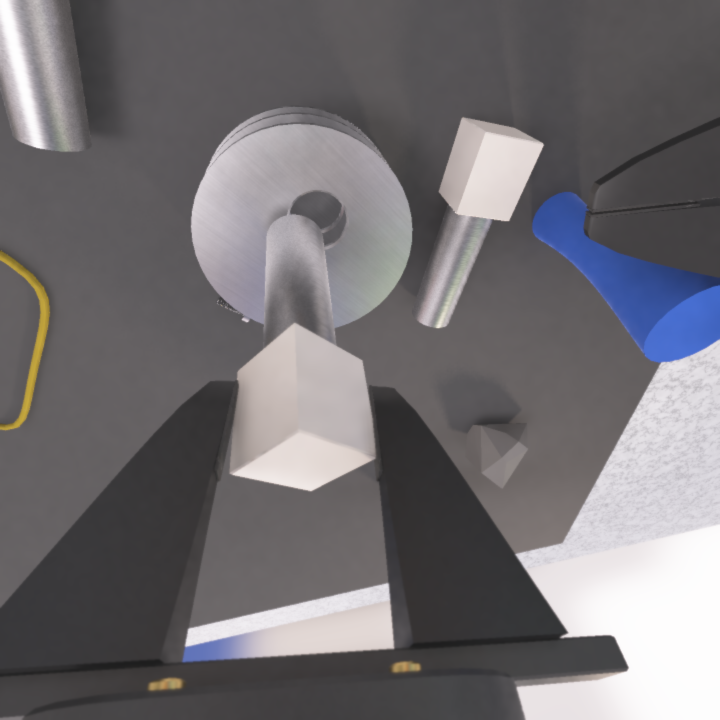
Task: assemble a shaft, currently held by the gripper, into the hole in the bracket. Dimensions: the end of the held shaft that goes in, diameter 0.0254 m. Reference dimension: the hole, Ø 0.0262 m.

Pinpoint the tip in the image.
(295, 240)
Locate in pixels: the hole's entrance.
(318, 221)
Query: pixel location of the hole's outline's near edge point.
(315, 192)
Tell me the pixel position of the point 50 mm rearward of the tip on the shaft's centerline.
(298, 318)
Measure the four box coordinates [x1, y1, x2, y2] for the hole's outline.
[288, 192, 346, 248]
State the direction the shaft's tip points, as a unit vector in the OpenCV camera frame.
[-0.13, -0.78, 0.61]
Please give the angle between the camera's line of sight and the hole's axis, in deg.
23°
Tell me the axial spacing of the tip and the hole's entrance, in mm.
4.0 mm
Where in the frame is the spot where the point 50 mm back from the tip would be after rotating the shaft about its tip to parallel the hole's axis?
(298, 303)
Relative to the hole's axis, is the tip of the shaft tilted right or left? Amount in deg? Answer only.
Right, 1°
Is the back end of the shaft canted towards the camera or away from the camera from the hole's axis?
Away
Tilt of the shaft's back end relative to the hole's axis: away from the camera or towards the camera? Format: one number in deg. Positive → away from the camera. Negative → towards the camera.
+8
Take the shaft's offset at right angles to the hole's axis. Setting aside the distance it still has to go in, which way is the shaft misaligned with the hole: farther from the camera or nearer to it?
Farther
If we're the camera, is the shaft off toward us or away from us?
away from us
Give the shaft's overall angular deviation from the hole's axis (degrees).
8°
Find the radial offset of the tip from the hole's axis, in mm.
12.7 mm
